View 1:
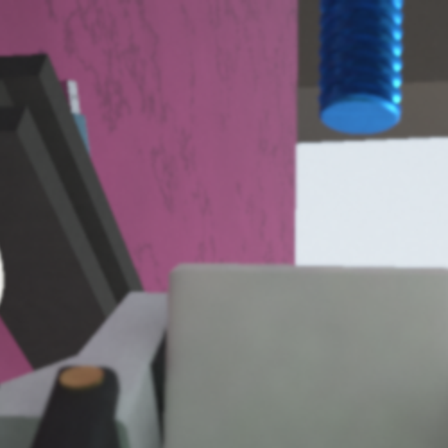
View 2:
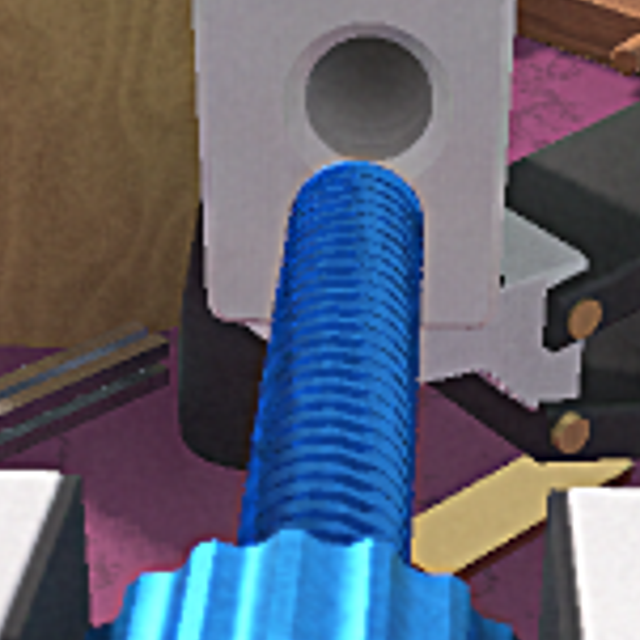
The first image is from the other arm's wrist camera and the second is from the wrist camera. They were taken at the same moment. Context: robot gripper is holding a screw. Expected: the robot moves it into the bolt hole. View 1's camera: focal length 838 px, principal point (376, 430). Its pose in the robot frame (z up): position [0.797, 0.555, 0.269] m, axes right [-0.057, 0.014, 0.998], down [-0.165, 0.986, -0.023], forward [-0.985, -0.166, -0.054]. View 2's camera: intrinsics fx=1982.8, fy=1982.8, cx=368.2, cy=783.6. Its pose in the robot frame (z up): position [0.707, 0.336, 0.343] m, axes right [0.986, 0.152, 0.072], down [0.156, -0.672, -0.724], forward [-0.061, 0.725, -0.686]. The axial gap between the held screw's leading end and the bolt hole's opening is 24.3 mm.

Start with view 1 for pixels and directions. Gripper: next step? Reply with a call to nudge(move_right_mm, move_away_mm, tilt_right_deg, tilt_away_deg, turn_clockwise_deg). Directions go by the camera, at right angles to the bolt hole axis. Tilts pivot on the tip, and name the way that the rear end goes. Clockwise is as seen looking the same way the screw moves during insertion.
nudge(0.0, 0.0, 0, 0, 0)
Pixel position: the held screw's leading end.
(359, 118)
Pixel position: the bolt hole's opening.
(356, 288)
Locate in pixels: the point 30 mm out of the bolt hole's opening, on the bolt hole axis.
(360, 79)
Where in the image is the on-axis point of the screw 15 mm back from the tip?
(361, 15)
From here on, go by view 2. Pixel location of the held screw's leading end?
(356, 222)
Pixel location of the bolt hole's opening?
(367, 108)
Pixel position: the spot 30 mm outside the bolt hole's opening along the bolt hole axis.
(353, 253)
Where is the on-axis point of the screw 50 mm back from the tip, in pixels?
(323, 555)
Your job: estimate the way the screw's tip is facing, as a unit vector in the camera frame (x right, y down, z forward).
[0.04, -0.66, 0.75]
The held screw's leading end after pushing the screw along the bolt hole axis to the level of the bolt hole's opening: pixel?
(368, 109)
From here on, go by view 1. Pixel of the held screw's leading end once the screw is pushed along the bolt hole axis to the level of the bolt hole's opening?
(356, 287)
